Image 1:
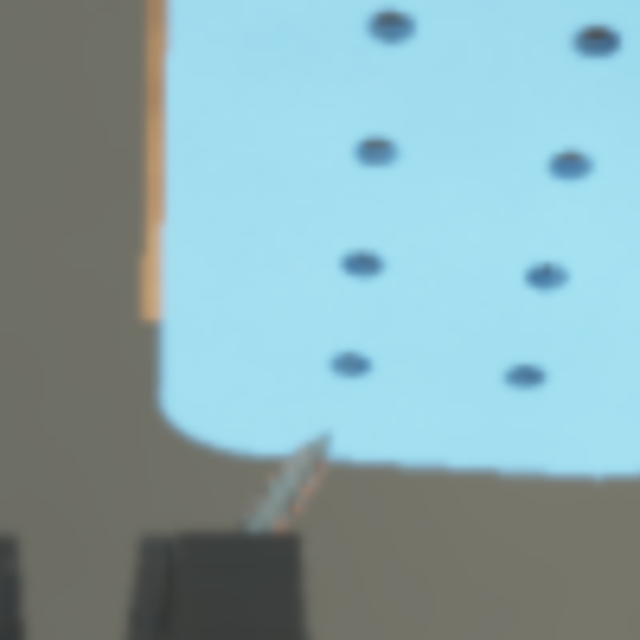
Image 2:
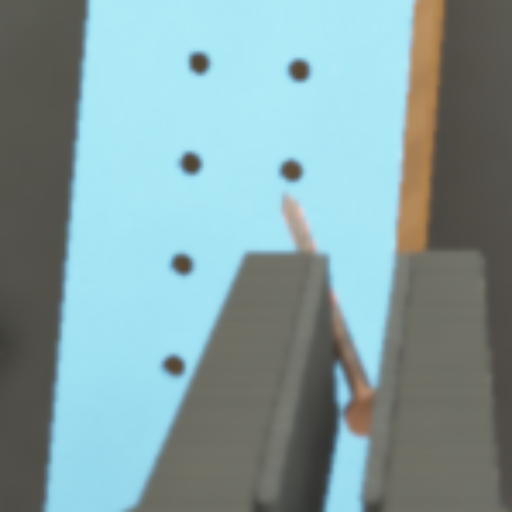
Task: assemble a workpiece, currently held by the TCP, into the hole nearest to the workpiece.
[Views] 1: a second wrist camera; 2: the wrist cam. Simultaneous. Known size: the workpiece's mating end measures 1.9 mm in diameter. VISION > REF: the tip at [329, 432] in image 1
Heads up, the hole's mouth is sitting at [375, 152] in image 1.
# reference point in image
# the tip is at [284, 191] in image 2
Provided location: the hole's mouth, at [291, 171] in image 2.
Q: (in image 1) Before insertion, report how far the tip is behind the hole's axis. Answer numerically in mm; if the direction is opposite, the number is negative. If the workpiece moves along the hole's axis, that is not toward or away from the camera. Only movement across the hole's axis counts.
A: 0
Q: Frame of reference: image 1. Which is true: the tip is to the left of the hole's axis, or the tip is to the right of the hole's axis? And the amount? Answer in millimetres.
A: left, 2 mm
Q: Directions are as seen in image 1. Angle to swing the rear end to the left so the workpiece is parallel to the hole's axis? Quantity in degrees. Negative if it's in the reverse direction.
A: -20
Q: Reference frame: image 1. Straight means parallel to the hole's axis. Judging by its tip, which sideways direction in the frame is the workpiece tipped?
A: Right
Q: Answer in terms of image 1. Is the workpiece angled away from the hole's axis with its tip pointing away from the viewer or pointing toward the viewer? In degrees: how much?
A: away, 26°
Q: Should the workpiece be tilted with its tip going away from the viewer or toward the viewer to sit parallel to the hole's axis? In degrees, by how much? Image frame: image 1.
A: toward, 26°
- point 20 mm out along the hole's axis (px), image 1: [363, 447]
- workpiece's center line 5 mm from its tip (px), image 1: [294, 480]
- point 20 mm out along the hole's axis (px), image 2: [263, 194]
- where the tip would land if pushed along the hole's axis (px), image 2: [307, 170]
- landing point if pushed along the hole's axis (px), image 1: [343, 152]
